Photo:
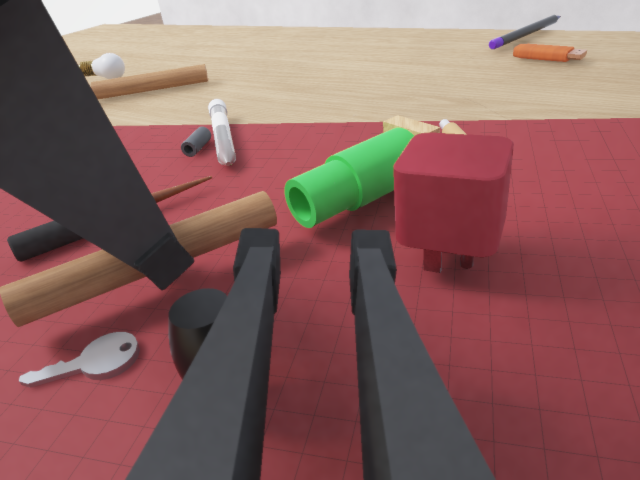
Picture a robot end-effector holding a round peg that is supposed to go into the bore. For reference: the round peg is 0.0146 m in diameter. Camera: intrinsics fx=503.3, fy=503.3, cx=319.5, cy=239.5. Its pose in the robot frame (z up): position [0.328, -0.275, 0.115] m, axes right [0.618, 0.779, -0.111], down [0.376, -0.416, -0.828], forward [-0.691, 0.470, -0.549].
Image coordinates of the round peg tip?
(268, 208)

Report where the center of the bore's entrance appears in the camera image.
(299, 204)

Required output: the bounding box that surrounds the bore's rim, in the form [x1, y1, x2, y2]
[289, 187, 311, 220]

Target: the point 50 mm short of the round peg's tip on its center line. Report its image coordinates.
(144, 255)

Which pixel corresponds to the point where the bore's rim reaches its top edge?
(291, 187)

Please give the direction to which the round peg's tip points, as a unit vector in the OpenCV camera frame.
[0.86, -0.36, 0.36]

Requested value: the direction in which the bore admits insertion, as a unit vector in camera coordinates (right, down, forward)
[0.78, -0.42, 0.47]

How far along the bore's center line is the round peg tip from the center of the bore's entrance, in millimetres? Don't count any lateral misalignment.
12 mm

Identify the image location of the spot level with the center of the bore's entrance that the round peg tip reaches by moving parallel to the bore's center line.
(292, 197)

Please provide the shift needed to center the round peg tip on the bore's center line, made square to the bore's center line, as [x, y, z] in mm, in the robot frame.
[4.3, 0.0, -1.7]

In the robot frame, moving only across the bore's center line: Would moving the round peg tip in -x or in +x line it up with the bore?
+x

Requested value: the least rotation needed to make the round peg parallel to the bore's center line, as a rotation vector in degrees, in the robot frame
[-1, 0, 9]

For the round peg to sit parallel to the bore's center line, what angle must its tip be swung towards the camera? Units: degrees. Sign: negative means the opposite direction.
-8

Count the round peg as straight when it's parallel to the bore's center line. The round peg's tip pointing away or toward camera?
toward

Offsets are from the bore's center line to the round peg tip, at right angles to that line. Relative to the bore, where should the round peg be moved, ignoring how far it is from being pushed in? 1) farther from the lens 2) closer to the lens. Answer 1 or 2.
2

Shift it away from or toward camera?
Toward

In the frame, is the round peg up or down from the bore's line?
It's up from the line in the frame.
